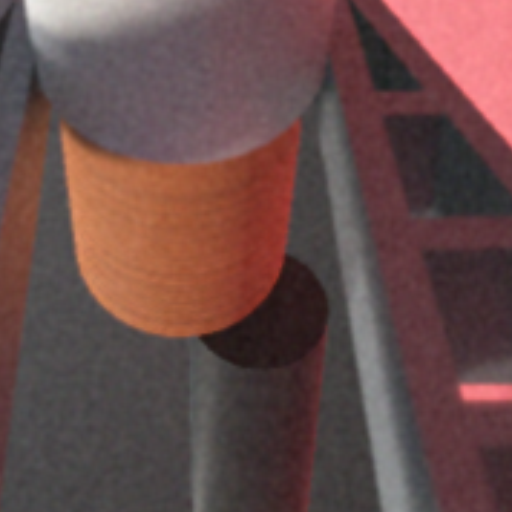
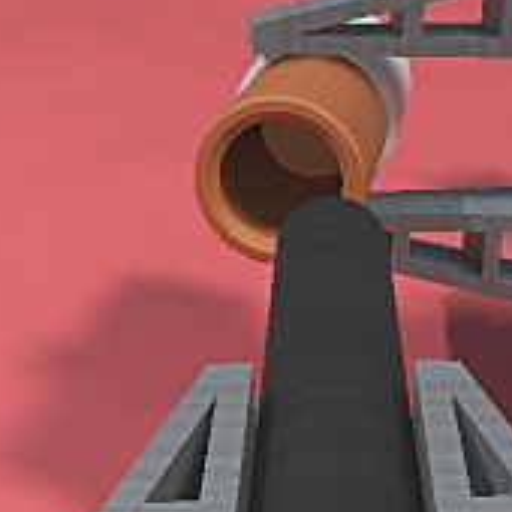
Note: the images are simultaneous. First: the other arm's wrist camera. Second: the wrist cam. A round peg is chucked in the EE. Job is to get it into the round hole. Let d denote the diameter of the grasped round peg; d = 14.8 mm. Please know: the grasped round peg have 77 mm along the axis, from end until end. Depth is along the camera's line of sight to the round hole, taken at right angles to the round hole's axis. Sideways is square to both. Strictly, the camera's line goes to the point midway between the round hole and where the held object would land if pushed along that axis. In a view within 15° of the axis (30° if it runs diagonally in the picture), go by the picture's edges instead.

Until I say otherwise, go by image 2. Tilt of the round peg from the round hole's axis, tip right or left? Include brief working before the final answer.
Tip at x=332, y=250
50 mm back along its center line: x=335, y=444
If it were straight, that would be at x=263, y=433
The difference has a component of 69.2 px right
At about 10.81 px/mm, that's 69.2 / 10.81 = 6.4 mm
Its back end leans asin(6.4 / 50) = 7° that way, so its tip points left
So: Left
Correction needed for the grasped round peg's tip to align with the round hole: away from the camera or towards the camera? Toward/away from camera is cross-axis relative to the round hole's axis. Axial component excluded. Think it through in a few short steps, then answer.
Image 2: tip at x=332, y=250, round hole at x=278, y=184
Image 1: tip at x=258, y=305, round hole at x=180, y=238
Let g be the gap along the axis, d the offset away from image 2's camera, and s the offset to the right in image 2
s ≈ 9.9 mm
In image 2 it looks 3.8 mm out along the axis: 0.33 g + 0.94 d - 0.09 s = 3.8
In image 1 it looks 6.8 mm out along the axis: 0.5 g - 0.34 d + 0.79 s = 6.8
Solving: g = 1.1 mm, d = 4.6 mm
So: Towards
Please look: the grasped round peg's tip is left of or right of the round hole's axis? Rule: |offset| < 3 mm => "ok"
Right
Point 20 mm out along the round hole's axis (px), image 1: x=180, y=323
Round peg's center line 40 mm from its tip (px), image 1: x=250, y=494
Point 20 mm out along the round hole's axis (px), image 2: x=249, y=234
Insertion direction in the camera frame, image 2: [0.10, -0.40, 0.91]
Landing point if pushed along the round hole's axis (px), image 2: x=333, y=247
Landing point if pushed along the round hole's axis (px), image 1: x=259, y=300
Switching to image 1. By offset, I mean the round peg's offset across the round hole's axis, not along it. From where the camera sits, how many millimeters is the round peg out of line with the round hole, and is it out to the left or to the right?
8.6 mm, to the right
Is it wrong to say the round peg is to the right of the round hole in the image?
No
